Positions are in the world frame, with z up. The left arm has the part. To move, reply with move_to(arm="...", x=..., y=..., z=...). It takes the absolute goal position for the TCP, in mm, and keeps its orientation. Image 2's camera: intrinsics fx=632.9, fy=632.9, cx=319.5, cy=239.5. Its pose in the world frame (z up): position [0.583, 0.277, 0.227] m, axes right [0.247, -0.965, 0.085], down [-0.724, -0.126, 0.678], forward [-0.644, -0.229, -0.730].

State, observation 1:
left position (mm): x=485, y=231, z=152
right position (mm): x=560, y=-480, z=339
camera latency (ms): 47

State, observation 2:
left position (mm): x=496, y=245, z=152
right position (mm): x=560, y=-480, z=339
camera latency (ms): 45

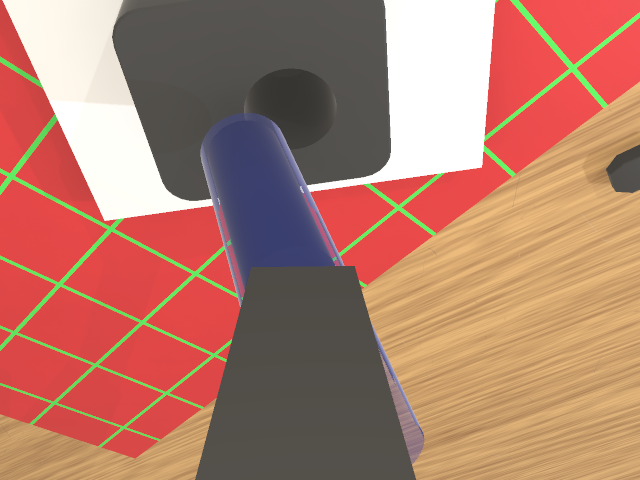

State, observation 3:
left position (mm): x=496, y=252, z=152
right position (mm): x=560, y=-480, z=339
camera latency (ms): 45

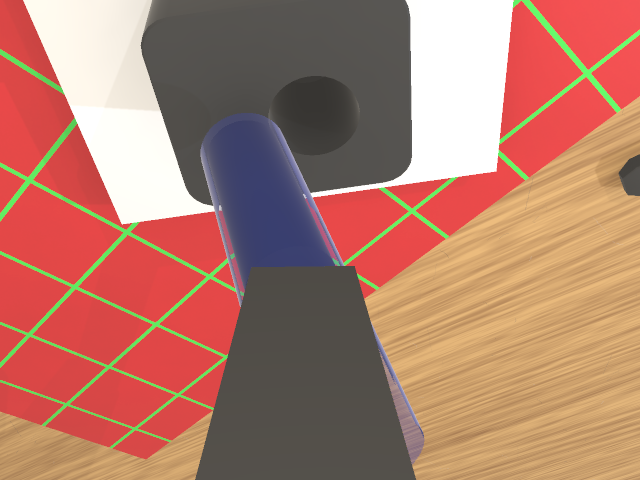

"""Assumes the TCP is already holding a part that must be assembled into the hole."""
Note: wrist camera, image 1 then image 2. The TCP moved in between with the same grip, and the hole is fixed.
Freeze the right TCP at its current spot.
move_to(arm="right", x=560, y=-480, z=339)

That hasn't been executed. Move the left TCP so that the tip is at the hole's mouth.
move_to(arm="left", x=503, y=234, z=141)
